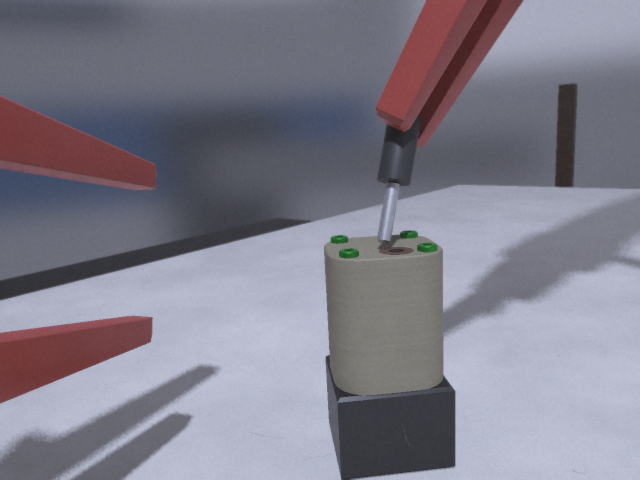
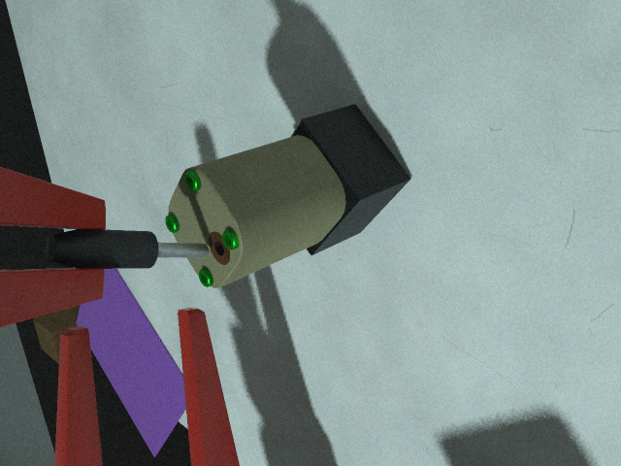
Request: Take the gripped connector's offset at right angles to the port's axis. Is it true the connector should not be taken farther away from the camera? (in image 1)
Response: Yes

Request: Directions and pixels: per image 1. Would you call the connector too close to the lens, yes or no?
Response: No

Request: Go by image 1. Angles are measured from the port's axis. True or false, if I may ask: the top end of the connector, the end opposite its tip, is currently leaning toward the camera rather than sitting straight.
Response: False

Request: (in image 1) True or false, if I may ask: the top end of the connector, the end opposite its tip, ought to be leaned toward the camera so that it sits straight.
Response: True

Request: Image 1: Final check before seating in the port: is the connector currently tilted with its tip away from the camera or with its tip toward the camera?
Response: It is tilted with its tip 18° toward the camera.

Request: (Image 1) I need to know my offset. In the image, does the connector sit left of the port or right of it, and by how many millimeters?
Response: Left of it, 3.6 mm

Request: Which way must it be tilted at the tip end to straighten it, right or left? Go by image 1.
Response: right

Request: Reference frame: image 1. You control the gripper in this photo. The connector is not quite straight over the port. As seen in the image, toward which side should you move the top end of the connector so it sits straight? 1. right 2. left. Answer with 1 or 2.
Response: 2
